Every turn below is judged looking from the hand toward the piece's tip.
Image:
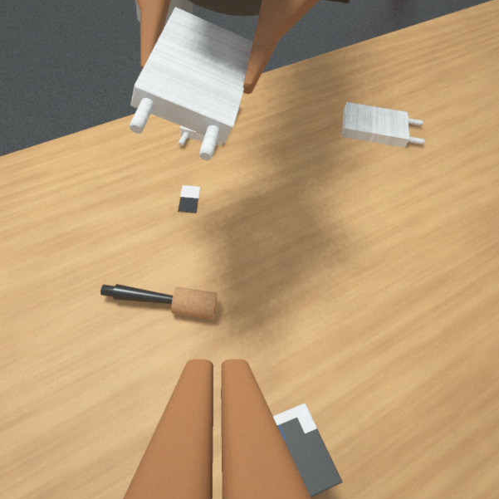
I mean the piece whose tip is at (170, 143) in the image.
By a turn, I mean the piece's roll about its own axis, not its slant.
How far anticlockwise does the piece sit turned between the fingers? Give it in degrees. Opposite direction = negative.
17
